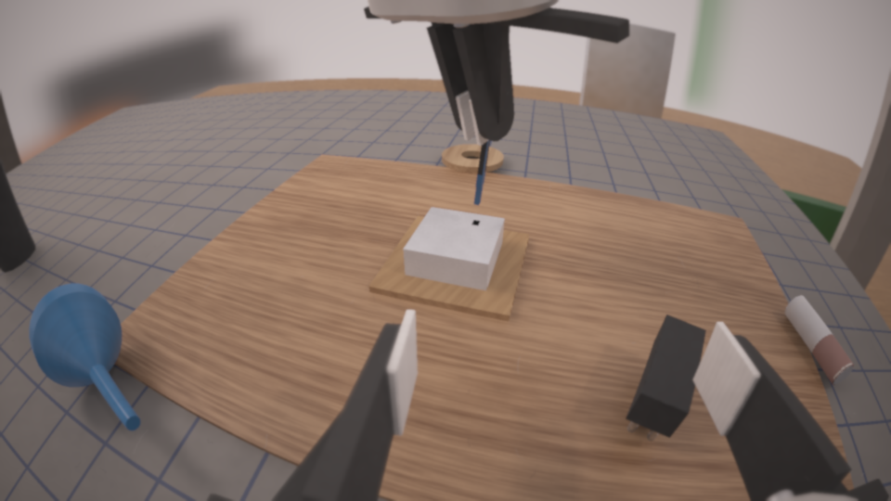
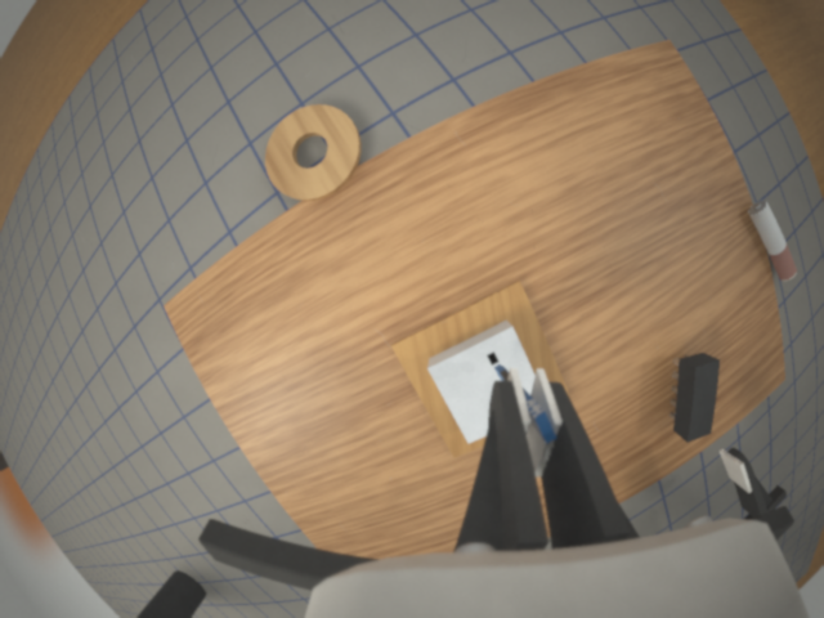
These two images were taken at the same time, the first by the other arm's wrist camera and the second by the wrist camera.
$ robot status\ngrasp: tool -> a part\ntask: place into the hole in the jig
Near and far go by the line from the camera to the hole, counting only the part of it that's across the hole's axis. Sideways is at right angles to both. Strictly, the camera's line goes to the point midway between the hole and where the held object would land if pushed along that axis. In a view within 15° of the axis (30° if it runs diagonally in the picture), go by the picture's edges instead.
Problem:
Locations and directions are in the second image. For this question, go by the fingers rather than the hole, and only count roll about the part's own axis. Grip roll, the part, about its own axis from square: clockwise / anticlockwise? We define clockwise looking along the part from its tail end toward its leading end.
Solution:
anticlockwise

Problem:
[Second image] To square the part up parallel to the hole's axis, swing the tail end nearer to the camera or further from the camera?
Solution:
further

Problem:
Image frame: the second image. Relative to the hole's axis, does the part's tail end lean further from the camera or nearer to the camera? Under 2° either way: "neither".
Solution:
nearer

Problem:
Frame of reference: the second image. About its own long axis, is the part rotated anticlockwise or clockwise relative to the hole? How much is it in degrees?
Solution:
Can't tell exactly from this view: somewhere between 8° clockwise and 23° anticlockwise. A closer look or another angle would help.

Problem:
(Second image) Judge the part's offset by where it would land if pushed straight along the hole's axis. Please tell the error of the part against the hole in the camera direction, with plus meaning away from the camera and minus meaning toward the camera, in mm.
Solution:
+1.4 mm

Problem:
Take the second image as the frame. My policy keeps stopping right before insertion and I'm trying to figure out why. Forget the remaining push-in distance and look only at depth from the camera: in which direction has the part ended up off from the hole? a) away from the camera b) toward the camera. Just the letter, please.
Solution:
a

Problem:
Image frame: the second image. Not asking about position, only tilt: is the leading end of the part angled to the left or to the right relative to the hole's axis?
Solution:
left

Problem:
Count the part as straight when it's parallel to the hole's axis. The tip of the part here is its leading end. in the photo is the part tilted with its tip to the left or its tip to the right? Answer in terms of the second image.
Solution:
left
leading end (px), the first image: [477, 203]
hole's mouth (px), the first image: [476, 222]
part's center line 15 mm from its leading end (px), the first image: [481, 173]
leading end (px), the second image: [499, 370]
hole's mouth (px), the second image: [493, 358]
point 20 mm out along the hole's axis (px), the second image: [500, 374]
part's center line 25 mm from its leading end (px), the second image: [513, 387]
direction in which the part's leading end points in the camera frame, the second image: [0.07, -0.04, 1.00]
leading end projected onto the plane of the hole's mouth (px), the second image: [495, 361]
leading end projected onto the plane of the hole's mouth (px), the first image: [476, 224]

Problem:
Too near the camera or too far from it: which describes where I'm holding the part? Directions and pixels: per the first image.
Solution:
Too near the camera.

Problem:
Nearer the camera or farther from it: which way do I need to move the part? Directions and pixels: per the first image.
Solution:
Farther from it.

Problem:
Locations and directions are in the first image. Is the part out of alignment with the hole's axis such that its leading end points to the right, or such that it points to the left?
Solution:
left

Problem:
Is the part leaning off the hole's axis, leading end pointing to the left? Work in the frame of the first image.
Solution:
yes

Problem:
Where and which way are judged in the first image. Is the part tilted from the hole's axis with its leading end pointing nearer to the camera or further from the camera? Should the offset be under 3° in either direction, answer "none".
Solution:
nearer
